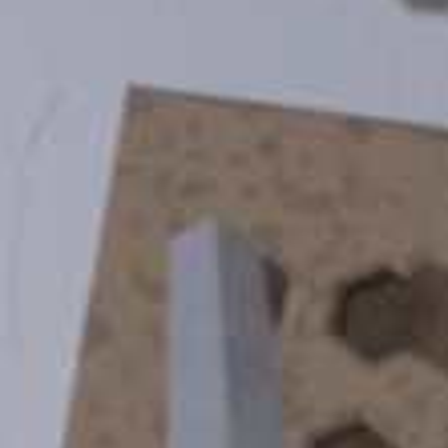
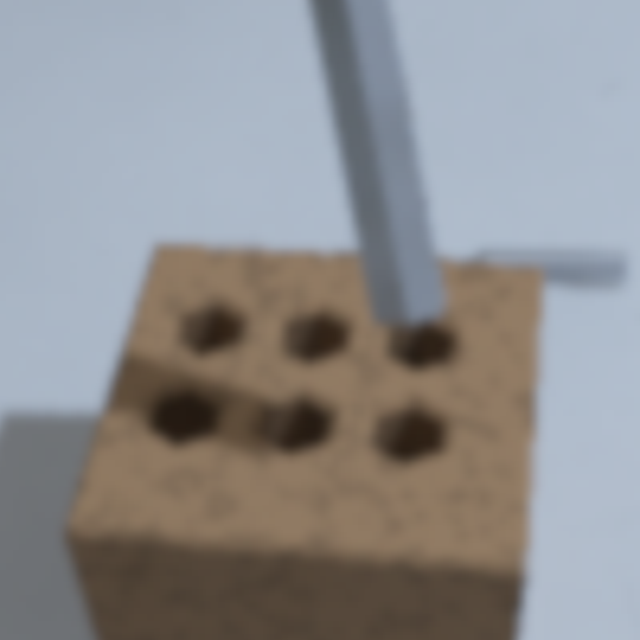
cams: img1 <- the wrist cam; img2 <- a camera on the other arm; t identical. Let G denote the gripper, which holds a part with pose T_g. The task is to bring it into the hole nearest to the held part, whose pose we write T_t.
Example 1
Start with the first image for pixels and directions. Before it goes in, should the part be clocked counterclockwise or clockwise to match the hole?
clockwise
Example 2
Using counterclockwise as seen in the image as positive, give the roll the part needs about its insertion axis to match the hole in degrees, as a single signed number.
-8
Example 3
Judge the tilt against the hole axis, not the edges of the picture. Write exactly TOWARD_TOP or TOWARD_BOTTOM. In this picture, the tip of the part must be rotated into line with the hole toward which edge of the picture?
TOWARD_BOTTOM
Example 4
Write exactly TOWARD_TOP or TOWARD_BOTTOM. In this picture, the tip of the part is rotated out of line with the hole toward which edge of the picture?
TOWARD_TOP
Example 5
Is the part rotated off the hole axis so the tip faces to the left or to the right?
Left
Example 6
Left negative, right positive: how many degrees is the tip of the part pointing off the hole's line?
-8°
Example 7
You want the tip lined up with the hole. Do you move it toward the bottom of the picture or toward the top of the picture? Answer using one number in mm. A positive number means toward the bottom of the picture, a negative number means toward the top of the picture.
0
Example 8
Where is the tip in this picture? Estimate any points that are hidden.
(213, 263)
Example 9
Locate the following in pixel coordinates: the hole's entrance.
(243, 292)
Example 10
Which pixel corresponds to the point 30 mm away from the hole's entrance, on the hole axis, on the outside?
(198, 248)
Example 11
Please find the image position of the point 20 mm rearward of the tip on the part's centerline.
(217, 328)
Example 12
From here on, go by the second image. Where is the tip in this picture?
(409, 313)
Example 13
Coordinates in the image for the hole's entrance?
(407, 429)
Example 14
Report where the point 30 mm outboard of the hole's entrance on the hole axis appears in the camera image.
(409, 248)
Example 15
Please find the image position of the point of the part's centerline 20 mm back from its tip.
(378, 145)
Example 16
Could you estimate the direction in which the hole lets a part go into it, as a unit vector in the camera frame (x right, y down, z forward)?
[0.00, 0.58, 0.81]
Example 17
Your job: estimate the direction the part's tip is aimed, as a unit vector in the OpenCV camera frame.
[0.18, 0.85, 0.50]
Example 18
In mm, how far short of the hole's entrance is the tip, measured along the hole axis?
20 mm
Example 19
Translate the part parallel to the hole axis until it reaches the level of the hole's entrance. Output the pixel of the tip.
(408, 430)
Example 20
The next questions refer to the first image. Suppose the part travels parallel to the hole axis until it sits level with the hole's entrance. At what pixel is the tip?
(242, 291)
